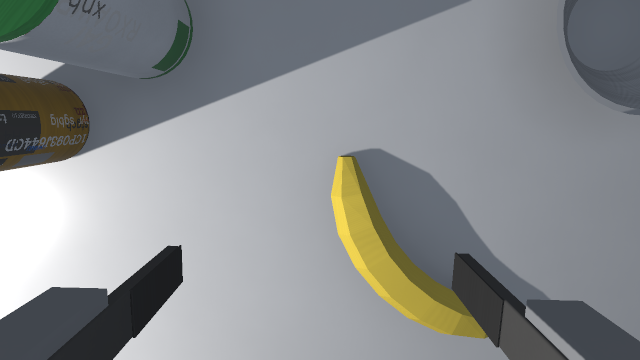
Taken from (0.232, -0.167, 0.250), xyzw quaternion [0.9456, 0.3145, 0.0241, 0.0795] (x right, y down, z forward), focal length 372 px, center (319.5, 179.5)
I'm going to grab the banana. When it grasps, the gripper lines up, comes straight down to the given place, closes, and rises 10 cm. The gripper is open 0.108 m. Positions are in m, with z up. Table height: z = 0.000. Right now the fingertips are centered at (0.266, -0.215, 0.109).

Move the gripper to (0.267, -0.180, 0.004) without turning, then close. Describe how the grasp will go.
It's held firmly, and lifts cleanly.

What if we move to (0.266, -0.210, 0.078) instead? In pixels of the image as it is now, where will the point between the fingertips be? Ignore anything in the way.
(324, 232)

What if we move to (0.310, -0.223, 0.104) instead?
(388, 333)

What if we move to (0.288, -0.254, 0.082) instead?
(306, 330)

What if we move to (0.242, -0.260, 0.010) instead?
(250, 238)

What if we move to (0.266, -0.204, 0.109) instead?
(334, 245)

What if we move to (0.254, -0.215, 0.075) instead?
(298, 225)

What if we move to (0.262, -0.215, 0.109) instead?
(310, 261)

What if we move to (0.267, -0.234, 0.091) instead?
(295, 284)
